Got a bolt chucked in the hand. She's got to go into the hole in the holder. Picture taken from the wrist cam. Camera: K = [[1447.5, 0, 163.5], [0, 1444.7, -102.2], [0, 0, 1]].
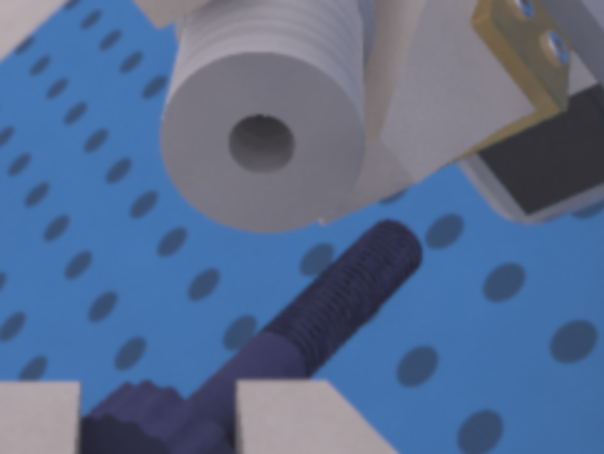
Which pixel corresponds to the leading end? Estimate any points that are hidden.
[397, 245]
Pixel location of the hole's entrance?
[261, 144]
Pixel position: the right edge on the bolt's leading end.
[424, 255]
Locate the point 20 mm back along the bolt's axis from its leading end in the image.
[286, 353]
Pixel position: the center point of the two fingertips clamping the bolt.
[159, 442]
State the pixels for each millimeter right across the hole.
10.1
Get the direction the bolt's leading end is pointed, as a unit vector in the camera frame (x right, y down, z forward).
[0.60, -0.28, 0.75]
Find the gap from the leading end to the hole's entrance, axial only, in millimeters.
5.0
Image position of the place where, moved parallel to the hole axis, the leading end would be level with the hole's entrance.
[395, 217]
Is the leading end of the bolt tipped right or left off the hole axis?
Right
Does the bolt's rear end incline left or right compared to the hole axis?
Left
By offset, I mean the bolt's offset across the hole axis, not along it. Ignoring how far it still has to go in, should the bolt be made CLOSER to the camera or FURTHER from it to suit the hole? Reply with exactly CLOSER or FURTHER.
CLOSER
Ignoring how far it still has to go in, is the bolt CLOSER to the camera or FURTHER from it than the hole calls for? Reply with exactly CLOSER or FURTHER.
FURTHER
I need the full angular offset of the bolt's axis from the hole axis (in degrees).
30
